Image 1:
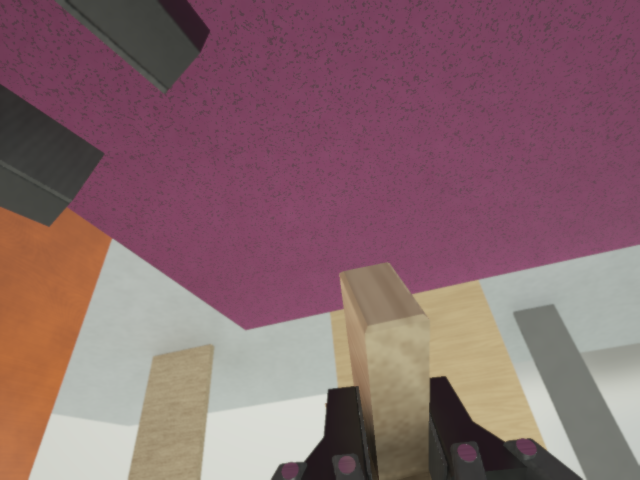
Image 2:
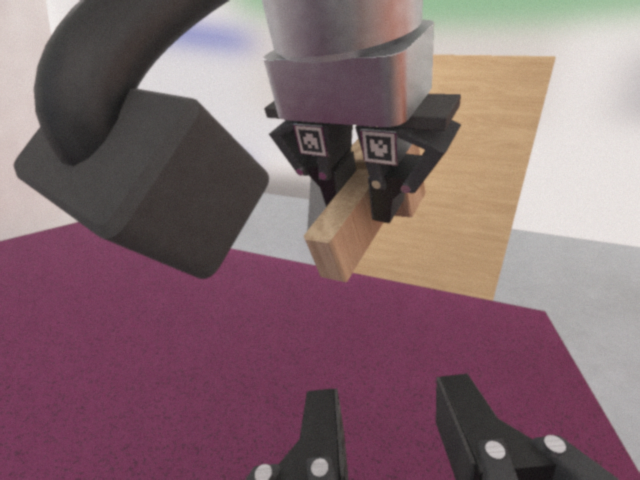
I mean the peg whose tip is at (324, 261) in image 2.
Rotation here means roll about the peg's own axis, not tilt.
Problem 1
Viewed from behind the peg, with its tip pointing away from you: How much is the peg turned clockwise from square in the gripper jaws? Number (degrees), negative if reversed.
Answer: +8

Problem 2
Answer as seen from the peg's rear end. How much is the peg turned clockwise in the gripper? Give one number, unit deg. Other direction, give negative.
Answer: +8

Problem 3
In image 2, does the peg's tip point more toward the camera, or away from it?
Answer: toward

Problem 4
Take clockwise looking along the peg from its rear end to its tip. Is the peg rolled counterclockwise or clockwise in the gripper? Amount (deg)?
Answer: 8° clockwise
